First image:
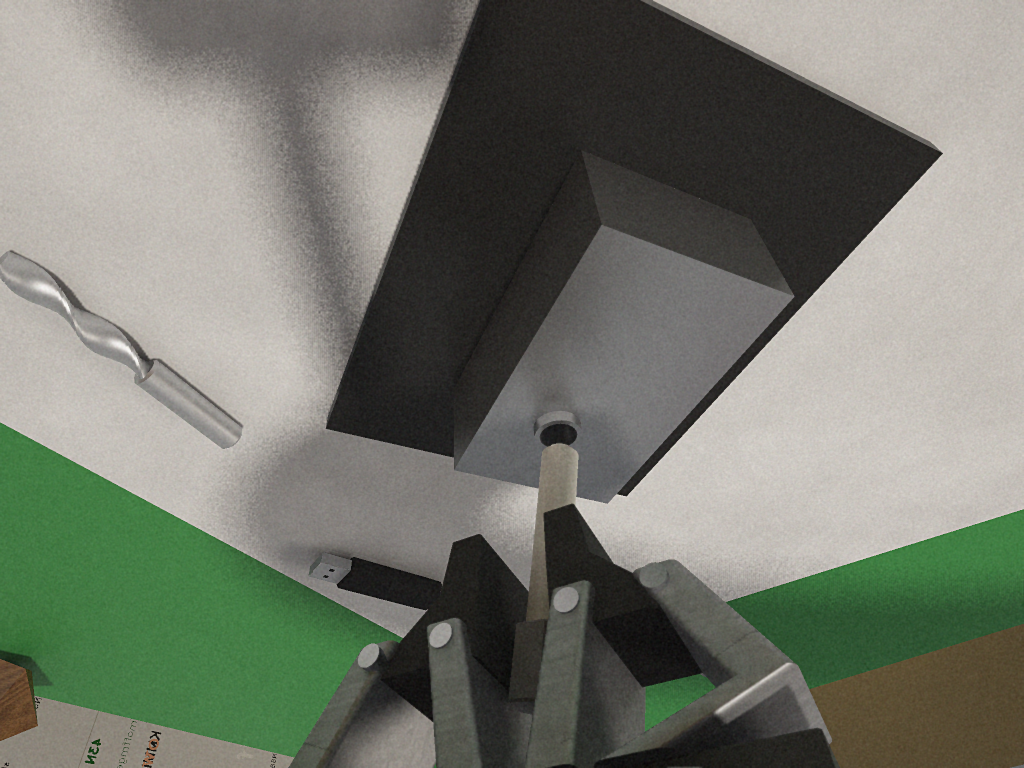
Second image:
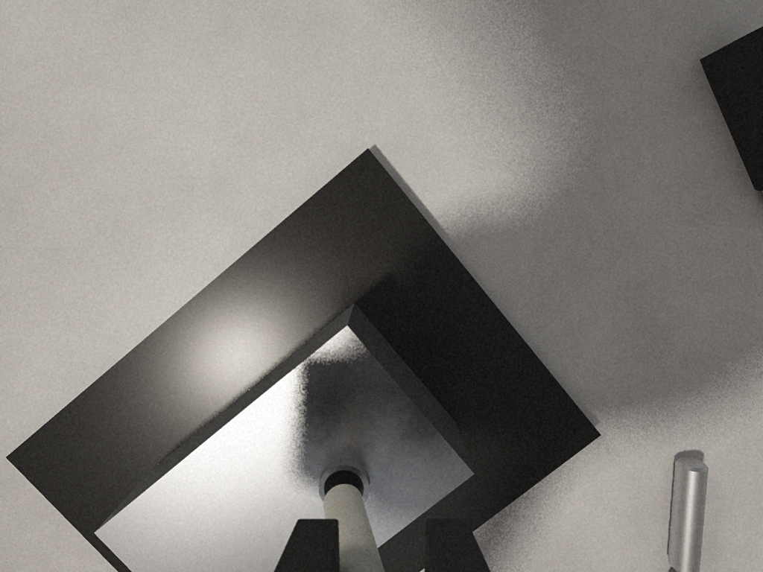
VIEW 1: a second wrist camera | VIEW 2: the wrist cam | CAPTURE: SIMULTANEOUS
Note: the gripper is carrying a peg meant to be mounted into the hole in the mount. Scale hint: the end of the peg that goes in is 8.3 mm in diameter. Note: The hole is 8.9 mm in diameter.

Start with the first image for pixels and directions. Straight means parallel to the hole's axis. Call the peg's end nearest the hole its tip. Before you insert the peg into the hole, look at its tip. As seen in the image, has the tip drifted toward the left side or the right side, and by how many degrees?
The right side, 10 degrees
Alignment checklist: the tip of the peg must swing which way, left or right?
left
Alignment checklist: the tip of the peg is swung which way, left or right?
right
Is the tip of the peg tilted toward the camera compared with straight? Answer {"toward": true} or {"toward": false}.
{"toward": true}
